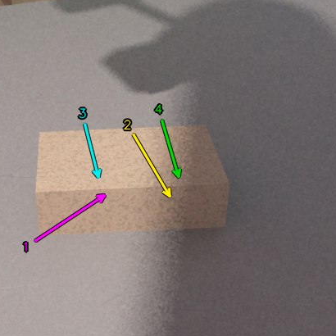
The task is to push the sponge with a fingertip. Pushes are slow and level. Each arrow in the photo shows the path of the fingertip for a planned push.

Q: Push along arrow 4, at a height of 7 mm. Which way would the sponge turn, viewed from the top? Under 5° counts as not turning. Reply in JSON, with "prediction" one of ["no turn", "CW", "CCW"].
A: {"prediction": "CW"}

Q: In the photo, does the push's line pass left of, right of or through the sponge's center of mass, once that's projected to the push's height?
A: Right of it

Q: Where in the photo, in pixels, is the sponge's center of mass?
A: (127, 177)

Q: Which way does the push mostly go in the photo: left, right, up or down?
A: down
